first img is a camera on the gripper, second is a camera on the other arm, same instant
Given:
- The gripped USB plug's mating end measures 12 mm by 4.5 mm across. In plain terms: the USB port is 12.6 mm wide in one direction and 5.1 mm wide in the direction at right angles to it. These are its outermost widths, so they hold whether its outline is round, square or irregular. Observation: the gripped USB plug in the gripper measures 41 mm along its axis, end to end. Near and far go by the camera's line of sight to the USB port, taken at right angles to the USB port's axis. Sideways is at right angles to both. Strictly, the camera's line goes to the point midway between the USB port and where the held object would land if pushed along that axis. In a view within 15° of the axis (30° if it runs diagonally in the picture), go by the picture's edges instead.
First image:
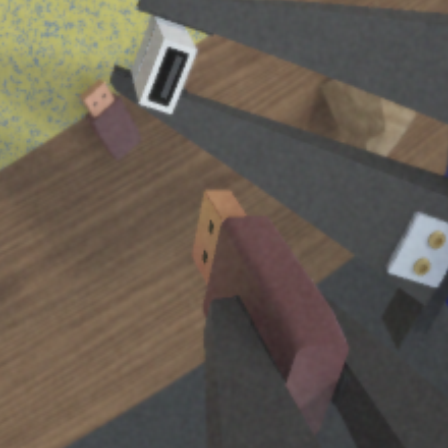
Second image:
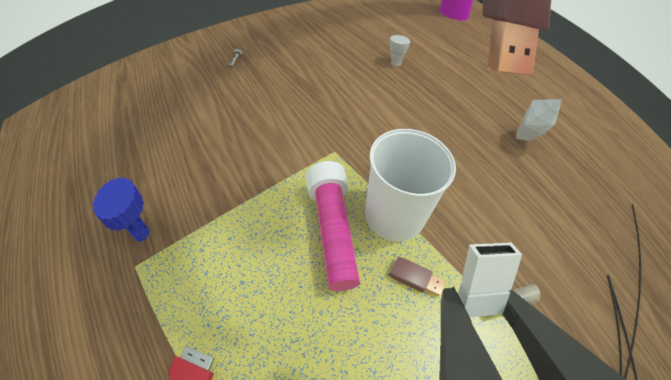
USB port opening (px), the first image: (168, 77)
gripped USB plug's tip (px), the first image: (210, 223)
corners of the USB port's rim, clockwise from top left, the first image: (167, 46), (189, 53), (168, 107), (146, 100)
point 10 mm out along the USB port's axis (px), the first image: (174, 93)
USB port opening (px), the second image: (495, 249)
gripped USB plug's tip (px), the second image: (510, 71)
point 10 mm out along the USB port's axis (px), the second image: (503, 219)
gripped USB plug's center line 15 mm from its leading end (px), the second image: (517, 11)
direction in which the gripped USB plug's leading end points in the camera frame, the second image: [-0.01, 0.87, 0.49]
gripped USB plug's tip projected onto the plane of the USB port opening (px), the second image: (481, 257)
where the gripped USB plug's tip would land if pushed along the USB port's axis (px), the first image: (173, 110)

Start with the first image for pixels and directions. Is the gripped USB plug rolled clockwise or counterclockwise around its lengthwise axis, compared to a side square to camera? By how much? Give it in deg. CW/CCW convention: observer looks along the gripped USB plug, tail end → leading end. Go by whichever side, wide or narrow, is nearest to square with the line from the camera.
clockwise, 36 deg

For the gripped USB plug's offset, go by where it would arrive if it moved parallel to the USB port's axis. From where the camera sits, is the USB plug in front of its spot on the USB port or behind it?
behind

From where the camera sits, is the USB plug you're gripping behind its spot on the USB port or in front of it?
Behind

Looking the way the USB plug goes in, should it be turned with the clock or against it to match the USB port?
With it

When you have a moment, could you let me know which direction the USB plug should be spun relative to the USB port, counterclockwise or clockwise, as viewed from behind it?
Clockwise

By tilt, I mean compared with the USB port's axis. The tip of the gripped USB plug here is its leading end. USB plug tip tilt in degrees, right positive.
-8

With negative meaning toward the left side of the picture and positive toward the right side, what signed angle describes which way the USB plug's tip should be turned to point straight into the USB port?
+8°

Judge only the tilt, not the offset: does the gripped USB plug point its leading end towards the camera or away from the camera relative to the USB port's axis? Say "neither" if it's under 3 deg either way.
towards

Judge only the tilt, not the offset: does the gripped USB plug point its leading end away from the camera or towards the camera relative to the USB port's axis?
towards

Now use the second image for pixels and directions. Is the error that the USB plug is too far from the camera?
No
